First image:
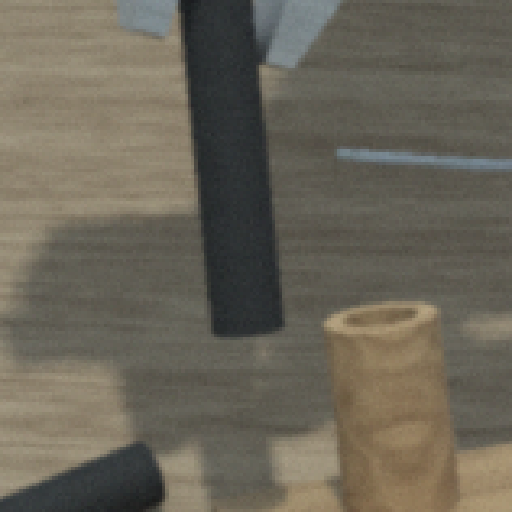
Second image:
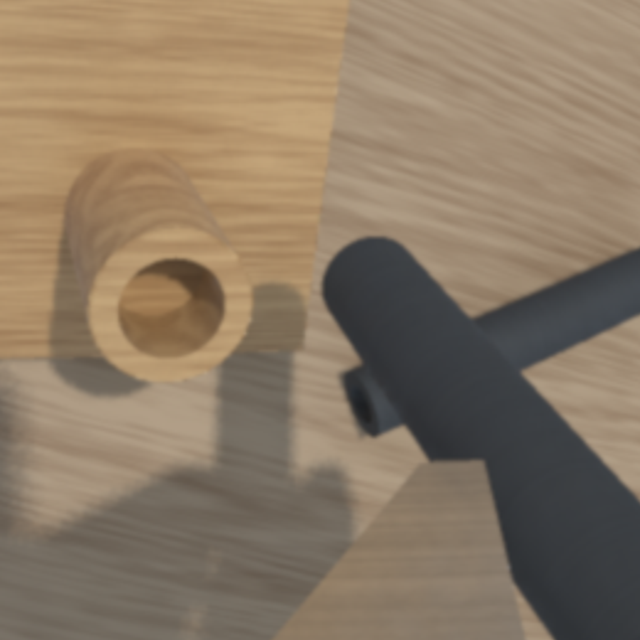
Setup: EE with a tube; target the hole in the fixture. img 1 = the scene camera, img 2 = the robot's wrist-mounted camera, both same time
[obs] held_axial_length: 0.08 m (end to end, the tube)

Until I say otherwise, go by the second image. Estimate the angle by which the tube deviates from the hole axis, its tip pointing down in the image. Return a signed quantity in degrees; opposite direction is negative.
-1

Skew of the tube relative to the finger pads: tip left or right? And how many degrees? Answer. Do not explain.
20° left

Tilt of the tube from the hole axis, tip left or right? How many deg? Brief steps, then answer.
Tip at (369, 282)
50 mm back along its center line: (529, 483)
If it were straight, that would be at (543, 473)
The difference has a component of 14.0 px left
At about 8.82 px/mm, that's 14.0 / 8.82 = 1.6 mm
Its back end leans asin(1.6 / 50) = 2° that way, so its tip points right
Answer: 2° right
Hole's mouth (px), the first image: (380, 316)
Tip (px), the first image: (248, 329)
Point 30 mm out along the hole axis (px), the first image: (363, 170)
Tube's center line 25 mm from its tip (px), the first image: (235, 204)
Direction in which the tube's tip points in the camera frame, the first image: [0.09, 0.99, 0.09]
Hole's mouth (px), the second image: (172, 309)
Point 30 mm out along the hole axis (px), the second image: (221, 421)
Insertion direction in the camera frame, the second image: [-0.40, -0.35, 0.85]
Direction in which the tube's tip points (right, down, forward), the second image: [-0.37, -0.37, 0.85]
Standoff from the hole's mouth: 3.1 mm
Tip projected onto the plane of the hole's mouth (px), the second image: (361, 273)
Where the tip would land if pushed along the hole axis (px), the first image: (250, 345)
